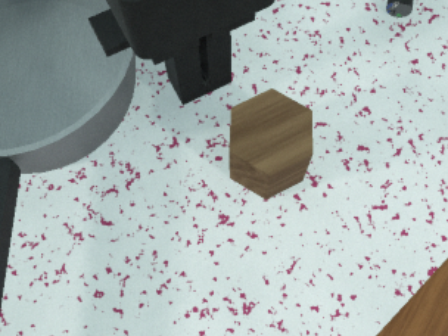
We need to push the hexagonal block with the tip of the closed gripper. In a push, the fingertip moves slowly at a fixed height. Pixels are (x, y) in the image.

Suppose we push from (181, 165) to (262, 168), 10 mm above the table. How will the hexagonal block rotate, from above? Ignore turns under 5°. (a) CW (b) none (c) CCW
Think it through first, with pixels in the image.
In the image, it goes mostly right.
The center of mass is at (268, 146). Projected to the push's height, it's at (267, 153).
The push's line passes below the center of mass.
Pushing right, below the center of mass, turns it counterclockwise.
Answer: c
